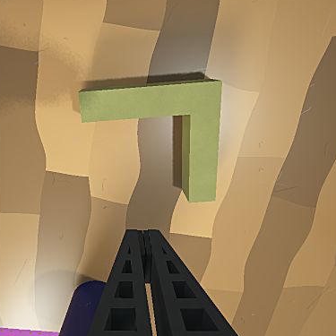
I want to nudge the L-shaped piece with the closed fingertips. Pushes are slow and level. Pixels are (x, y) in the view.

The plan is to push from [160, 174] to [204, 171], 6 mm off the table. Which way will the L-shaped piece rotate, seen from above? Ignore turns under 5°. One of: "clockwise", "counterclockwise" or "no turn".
counterclockwise

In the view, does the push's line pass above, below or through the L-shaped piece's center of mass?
Below it

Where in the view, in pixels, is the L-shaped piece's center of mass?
[170, 123]

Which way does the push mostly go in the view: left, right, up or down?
right
